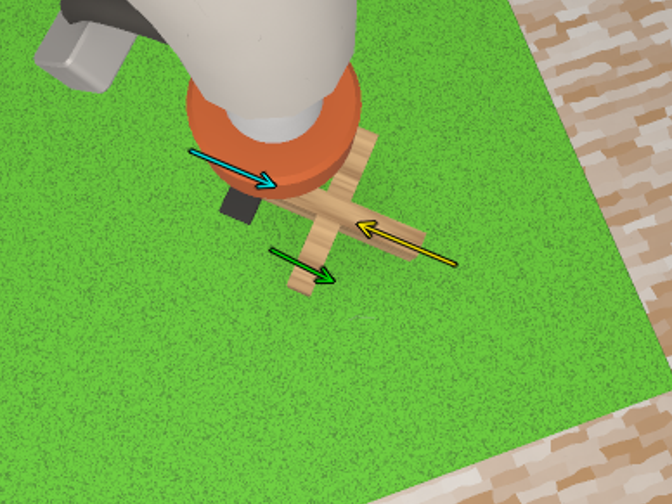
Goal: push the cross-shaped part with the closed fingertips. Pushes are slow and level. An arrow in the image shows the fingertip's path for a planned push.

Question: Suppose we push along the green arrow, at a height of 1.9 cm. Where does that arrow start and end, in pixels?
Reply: From (271, 249) to (332, 281)

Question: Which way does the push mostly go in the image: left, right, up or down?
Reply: right

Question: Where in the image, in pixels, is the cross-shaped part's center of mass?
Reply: (332, 212)

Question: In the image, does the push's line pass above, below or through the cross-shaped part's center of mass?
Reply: Below it

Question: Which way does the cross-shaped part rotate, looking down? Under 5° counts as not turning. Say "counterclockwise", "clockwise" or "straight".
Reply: counterclockwise
